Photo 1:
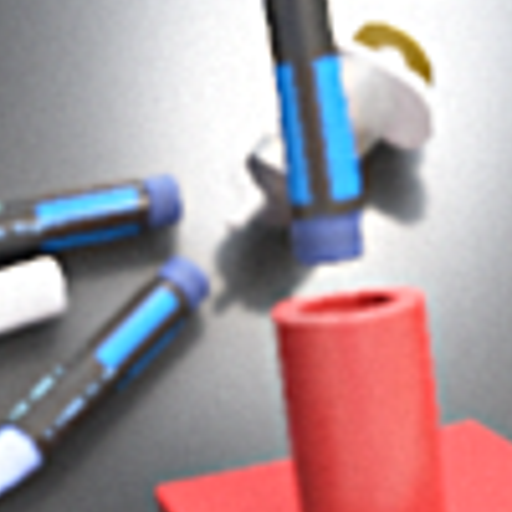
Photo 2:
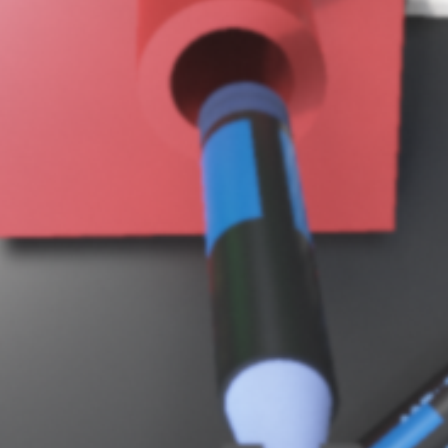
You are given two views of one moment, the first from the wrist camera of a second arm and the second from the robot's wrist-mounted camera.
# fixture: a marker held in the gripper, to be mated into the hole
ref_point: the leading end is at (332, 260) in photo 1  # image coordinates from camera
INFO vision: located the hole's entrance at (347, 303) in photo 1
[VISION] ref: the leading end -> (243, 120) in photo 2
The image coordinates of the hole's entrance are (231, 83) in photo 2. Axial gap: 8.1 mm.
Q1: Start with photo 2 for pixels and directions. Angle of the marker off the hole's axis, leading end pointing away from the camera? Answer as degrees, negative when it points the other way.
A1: 0
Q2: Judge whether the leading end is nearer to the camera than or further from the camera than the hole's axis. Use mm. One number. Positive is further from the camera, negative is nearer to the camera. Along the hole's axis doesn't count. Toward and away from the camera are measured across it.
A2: 2.1
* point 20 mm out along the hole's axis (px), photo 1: (333, 198)
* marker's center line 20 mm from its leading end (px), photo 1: (317, 154)
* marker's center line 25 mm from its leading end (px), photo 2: (254, 210)
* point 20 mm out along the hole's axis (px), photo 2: (239, 148)
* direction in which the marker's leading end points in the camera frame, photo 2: [0.04, -0.41, 0.91]
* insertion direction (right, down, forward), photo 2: [0.04, -0.41, 0.91]
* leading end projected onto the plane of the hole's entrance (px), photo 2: (240, 94)
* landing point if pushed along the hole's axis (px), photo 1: (337, 303)
